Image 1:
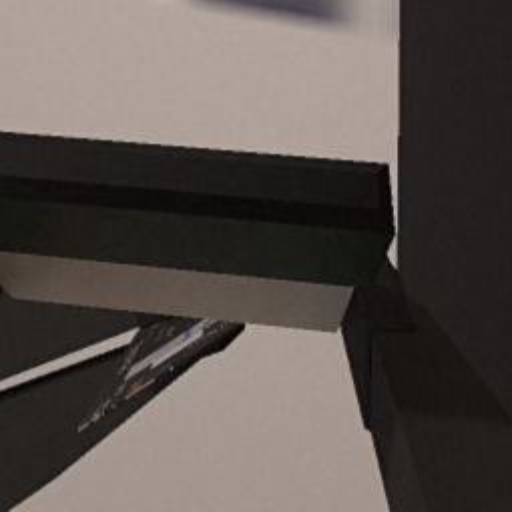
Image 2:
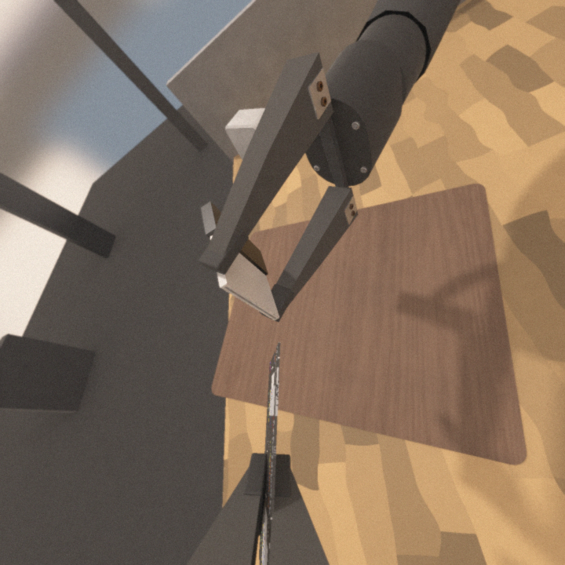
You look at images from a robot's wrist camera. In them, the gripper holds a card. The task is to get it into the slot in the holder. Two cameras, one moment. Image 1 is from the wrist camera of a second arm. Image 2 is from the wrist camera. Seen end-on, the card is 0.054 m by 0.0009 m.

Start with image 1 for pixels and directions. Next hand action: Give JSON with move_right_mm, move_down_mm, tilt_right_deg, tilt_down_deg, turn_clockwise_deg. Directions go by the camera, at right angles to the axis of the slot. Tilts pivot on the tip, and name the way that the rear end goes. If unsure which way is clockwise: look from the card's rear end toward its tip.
{"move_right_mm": -3.2, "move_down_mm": -2.2, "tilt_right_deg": 0, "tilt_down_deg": 20, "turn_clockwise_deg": -32}
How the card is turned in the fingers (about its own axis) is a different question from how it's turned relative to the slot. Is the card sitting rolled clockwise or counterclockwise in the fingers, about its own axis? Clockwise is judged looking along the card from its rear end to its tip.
Clockwise
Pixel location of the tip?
(199, 350)
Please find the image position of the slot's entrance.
(172, 300)
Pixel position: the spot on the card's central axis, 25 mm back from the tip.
(205, 323)
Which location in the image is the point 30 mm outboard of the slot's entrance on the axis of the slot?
(184, 336)
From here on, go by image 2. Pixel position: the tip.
(274, 354)
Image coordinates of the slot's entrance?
(254, 305)
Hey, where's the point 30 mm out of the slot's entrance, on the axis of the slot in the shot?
(267, 354)
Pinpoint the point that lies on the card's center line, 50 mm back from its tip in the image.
(268, 472)
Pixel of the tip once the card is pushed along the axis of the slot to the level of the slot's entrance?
(260, 305)
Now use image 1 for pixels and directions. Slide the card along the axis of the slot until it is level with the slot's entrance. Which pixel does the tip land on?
(190, 315)
